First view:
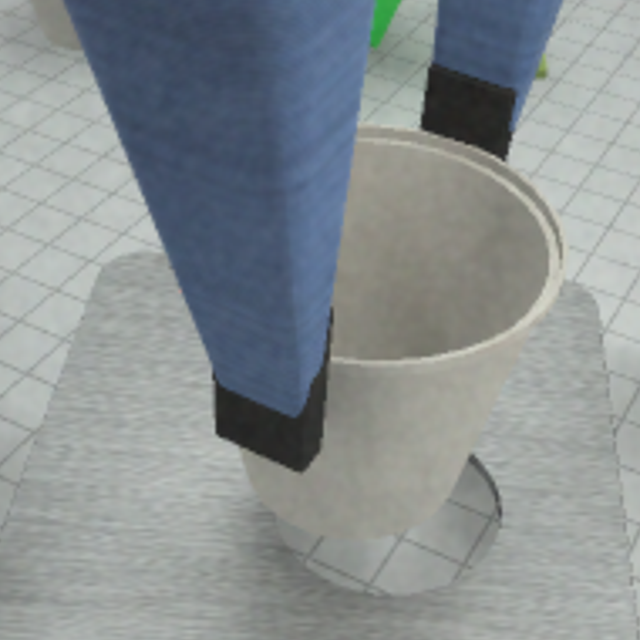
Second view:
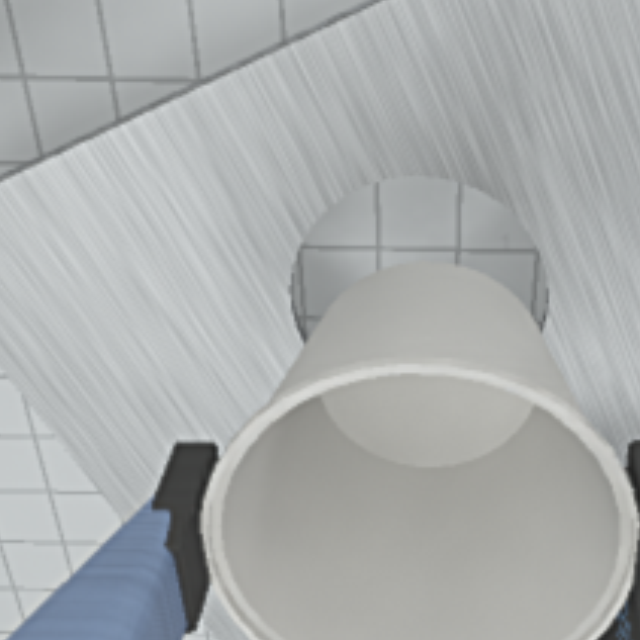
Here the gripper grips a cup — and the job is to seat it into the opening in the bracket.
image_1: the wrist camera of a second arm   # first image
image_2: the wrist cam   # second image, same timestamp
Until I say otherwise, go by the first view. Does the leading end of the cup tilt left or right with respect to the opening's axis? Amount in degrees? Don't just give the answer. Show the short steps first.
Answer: Leading end at (351, 456)
50 mm back along its center line: (367, 238)
If it were straight, that would be at (361, 236)
The difference has a component of 6.4 px right
At about 6.33 px/mm, that's 6.4 / 6.33 = 1.0 mm
Its back end leans asin(1.0 / 50) = 1° that way, so its leading end points left
=> 1° left
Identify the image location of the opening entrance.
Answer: (387, 502)
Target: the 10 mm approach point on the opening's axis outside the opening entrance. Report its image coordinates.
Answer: (390, 469)
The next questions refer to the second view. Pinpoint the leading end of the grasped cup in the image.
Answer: (428, 371)
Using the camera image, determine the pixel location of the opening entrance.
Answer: (419, 302)
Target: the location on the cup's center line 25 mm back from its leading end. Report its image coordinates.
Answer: (424, 450)
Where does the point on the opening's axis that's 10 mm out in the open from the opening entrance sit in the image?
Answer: (417, 329)
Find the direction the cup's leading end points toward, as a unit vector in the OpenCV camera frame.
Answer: [0.02, -0.63, 0.78]
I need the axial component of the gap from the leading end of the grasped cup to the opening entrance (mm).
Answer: 11.4
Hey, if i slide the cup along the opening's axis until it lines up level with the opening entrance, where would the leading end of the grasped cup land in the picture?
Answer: (429, 339)
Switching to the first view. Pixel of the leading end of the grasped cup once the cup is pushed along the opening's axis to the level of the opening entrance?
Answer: (350, 494)
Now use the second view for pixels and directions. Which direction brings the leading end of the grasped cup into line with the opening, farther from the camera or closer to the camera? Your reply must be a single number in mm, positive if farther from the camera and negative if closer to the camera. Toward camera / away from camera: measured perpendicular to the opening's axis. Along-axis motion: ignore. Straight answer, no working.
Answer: -7.7
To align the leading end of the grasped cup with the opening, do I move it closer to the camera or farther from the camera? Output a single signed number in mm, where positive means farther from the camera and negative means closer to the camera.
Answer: -7.7
